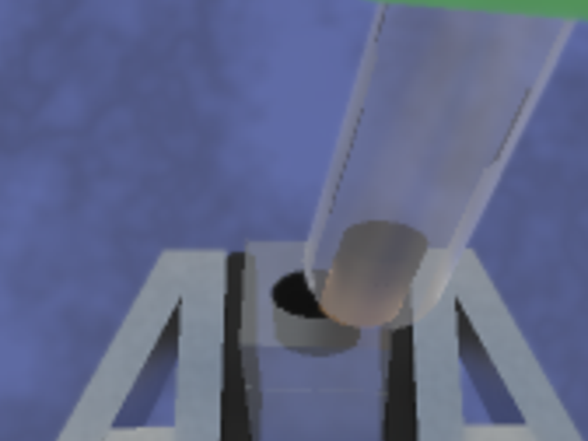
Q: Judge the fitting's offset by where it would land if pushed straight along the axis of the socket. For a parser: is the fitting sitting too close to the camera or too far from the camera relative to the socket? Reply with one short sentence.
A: It is too close to the camera.

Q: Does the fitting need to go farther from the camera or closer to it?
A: Farther from the camera, by 1 mm.

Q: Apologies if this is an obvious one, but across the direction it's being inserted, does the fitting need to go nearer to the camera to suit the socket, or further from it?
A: further

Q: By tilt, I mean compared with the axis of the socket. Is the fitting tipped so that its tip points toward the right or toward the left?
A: Its tip points toward the left.

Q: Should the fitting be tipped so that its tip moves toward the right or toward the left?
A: Its tip should move toward the right.

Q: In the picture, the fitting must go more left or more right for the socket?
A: More left

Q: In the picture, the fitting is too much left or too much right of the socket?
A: Too much right
